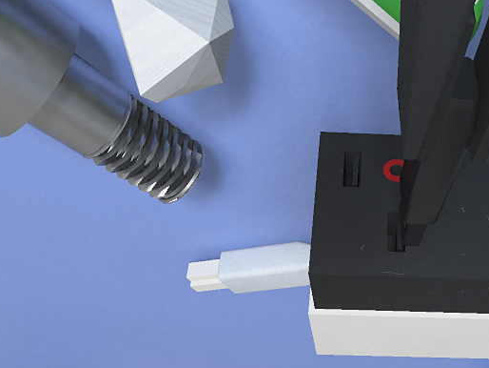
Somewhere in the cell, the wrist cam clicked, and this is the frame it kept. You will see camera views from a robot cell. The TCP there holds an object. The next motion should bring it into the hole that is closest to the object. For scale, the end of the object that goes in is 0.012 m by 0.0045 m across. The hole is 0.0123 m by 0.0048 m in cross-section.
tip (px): (408, 226)
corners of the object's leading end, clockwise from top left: (398, 206), (415, 207), (419, 246), (401, 246)
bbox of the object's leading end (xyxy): [398, 206, 419, 246]
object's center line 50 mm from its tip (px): (457, 83)
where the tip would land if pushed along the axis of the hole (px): (408, 227)
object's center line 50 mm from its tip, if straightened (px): (427, 78)
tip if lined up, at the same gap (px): (396, 230)
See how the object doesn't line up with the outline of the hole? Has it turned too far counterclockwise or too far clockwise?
counterclockwise
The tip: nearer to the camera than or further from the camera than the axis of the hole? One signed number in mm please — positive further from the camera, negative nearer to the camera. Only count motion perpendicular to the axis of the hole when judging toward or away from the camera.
1.7
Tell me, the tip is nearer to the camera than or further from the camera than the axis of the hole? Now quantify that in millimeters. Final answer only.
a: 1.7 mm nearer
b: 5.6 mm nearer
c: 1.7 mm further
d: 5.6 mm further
c
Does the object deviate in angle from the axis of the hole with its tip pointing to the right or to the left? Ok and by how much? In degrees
left, 6°
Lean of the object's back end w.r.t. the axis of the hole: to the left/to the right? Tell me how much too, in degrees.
right, 6°
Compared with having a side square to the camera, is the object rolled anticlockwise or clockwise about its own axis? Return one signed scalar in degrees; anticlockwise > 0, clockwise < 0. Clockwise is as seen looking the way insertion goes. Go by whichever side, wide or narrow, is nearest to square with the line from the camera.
21
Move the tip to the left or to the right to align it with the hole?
left
